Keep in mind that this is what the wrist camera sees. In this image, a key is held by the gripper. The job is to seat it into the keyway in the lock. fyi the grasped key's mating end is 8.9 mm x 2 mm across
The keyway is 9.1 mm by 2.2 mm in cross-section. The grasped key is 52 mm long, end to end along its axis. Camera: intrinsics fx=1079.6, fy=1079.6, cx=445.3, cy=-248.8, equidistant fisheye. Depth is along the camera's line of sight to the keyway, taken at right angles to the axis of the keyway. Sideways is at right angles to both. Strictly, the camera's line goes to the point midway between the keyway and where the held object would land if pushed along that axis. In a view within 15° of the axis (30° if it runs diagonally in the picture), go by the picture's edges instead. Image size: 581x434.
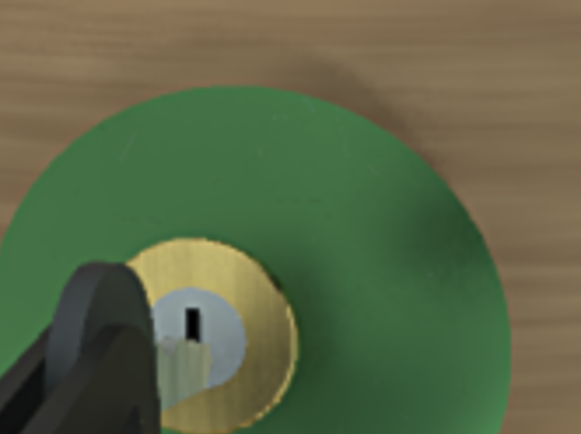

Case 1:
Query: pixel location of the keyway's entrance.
(193, 338)

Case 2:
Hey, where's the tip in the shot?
(203, 353)

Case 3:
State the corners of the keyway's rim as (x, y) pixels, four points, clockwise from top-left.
(184, 307), (200, 307), (203, 370), (187, 369)

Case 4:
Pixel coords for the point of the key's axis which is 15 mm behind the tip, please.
(173, 364)

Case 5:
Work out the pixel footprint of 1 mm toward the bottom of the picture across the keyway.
7.1

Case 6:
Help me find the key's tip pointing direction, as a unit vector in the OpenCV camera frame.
[0.02, 0.44, 0.90]

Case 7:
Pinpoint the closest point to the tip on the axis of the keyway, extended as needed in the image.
(173, 346)

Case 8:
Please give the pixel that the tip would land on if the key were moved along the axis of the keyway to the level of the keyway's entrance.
(221, 344)

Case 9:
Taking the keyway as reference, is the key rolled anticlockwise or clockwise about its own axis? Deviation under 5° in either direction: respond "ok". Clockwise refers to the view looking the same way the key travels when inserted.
ok

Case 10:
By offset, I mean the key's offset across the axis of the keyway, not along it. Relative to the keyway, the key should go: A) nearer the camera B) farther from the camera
B

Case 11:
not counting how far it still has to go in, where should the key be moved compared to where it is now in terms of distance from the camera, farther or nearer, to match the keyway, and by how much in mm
farther, 3 mm

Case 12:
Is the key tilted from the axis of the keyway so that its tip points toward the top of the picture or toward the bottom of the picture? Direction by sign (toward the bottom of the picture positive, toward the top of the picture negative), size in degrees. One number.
+0.8
